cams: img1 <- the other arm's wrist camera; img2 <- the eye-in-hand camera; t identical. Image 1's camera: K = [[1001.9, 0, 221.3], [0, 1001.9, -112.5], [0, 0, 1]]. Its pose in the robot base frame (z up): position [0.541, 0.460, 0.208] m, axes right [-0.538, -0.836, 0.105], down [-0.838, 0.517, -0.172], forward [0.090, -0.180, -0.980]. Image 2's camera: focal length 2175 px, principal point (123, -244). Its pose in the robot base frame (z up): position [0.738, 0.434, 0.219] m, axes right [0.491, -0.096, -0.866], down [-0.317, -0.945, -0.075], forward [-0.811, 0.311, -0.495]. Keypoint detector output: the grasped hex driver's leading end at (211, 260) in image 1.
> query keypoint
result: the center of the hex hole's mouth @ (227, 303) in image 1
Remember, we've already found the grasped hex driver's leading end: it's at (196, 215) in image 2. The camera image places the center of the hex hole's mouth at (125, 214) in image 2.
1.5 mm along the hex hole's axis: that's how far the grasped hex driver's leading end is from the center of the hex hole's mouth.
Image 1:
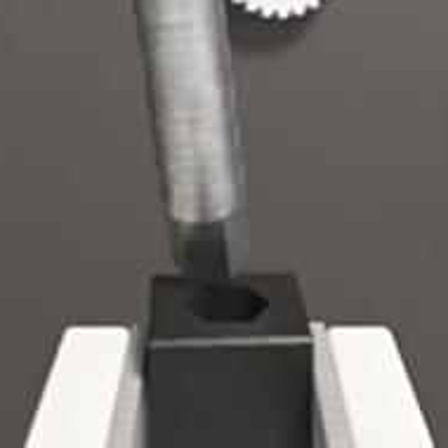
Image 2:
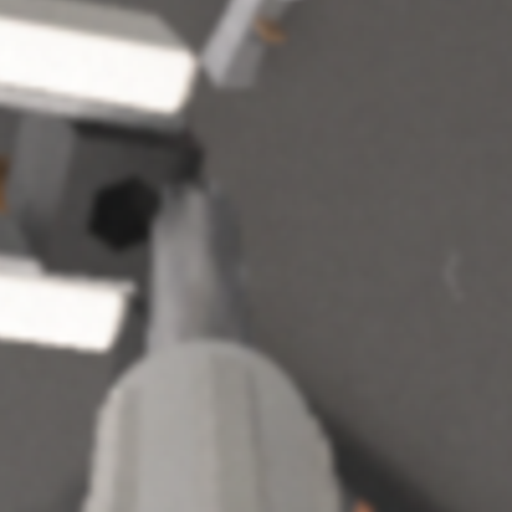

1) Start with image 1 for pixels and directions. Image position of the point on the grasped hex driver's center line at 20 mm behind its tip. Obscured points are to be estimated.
(193, 124)

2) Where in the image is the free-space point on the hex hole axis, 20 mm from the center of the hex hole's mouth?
(228, 133)

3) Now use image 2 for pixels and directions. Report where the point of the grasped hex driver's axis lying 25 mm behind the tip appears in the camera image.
(198, 269)

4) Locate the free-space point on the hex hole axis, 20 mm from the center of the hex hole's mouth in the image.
(171, 286)

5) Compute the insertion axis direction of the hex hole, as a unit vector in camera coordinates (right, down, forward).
[-0.25, -0.20, 0.95]

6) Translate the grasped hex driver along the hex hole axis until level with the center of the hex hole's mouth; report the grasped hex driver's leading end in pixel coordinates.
(192, 210)

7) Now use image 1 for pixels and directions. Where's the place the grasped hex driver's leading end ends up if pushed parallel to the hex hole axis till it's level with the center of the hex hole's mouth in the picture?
(211, 272)

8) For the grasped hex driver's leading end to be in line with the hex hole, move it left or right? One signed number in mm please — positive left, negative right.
-2

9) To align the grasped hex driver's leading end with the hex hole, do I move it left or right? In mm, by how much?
2 mm right

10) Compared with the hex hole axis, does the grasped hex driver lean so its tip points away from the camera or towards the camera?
away

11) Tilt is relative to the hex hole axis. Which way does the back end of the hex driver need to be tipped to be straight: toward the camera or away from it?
The back end needs to be tipped away from the camera.

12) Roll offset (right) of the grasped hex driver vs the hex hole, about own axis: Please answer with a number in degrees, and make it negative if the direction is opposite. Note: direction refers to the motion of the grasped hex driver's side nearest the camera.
-5

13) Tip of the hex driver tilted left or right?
Right

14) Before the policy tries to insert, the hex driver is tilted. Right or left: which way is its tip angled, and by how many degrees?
Right, 6 degrees

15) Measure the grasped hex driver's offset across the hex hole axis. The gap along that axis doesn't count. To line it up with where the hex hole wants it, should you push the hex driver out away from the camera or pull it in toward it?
Pull in

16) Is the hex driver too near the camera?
No

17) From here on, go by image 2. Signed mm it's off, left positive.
-8 mm

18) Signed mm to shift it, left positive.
8 mm
